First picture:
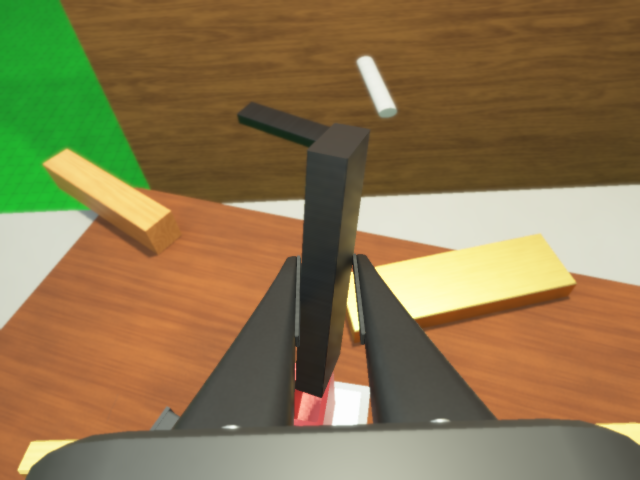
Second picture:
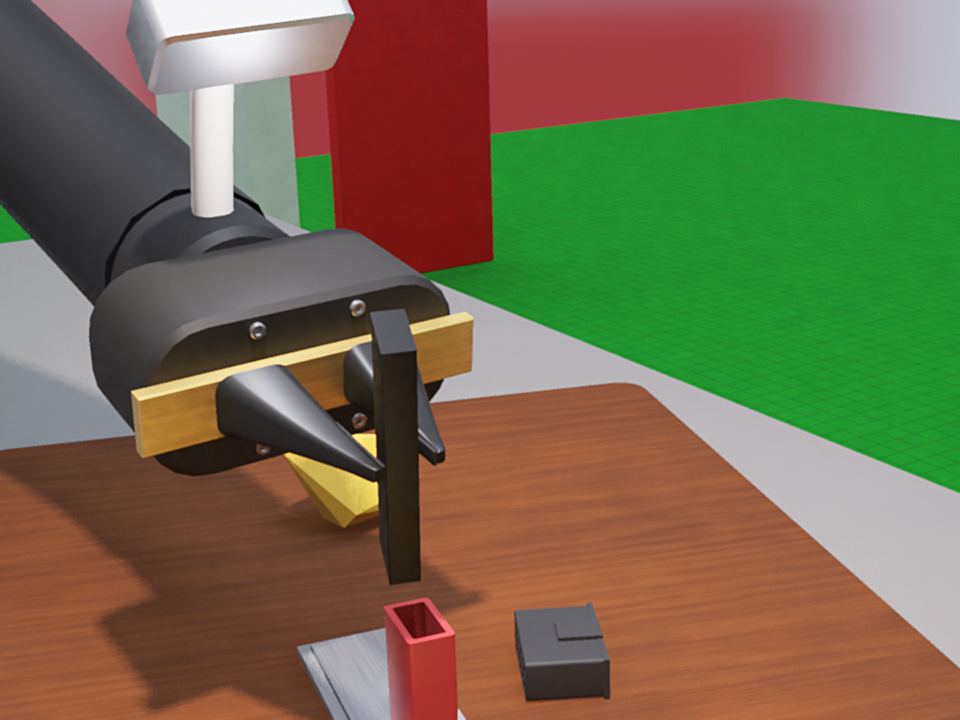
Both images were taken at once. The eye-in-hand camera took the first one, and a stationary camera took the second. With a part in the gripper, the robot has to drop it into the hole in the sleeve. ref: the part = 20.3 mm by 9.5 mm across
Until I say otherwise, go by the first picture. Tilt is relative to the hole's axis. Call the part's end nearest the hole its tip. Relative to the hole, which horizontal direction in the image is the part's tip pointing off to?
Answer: Left
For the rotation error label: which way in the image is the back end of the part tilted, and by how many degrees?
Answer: Right, 9°
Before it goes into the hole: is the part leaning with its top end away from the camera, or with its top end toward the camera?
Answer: away
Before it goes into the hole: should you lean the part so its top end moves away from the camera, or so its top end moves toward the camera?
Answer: toward
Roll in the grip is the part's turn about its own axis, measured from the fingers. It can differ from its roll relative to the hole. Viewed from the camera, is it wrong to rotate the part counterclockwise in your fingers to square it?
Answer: No
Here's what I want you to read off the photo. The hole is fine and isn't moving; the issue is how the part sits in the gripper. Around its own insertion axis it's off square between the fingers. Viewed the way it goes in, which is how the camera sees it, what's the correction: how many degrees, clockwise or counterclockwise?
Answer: 20 degrees counterclockwise
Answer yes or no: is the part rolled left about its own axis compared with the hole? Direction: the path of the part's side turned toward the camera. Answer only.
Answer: yes
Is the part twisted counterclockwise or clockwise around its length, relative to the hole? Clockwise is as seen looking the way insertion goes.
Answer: clockwise
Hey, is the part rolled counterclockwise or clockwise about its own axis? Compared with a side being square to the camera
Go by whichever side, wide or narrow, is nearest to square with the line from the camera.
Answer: clockwise
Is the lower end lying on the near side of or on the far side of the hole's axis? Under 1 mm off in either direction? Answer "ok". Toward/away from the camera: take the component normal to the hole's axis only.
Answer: near side
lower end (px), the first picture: (318, 370)
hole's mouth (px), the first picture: (308, 391)
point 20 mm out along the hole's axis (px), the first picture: (304, 369)
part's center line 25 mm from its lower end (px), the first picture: (323, 317)
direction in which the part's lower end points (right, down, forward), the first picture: [-0.06, 0.82, 0.56]
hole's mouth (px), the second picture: (418, 620)
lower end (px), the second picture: (399, 559)
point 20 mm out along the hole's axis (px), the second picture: (415, 560)
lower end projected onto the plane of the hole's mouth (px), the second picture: (403, 623)
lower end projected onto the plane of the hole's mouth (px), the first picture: (321, 393)
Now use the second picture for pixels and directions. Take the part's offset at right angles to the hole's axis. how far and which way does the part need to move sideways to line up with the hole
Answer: 5 mm right
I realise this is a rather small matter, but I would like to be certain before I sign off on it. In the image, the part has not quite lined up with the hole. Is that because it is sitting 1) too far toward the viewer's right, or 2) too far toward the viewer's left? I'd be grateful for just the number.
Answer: 2
